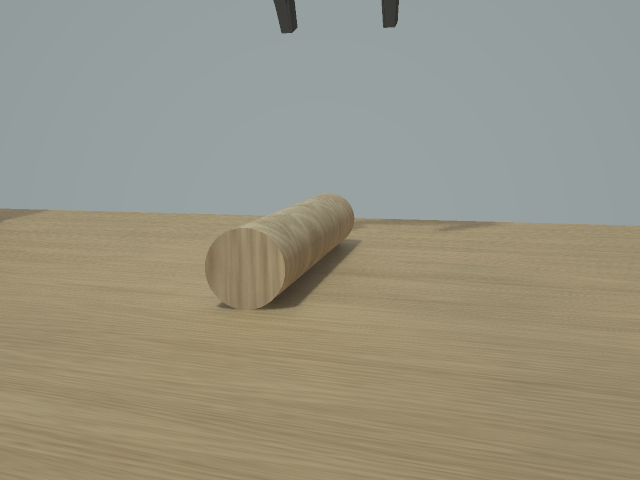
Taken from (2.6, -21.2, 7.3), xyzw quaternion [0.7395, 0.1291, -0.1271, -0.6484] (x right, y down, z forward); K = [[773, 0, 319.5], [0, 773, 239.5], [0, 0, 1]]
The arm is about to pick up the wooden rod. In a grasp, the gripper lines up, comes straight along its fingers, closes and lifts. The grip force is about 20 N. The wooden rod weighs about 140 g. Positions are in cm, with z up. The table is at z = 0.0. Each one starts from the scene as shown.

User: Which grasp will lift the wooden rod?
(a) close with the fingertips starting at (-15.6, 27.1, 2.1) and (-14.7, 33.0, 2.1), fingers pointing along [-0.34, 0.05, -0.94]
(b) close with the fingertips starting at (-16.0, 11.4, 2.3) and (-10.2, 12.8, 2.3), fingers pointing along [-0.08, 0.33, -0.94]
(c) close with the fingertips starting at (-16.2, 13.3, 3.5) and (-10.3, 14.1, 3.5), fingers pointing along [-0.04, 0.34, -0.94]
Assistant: (b)
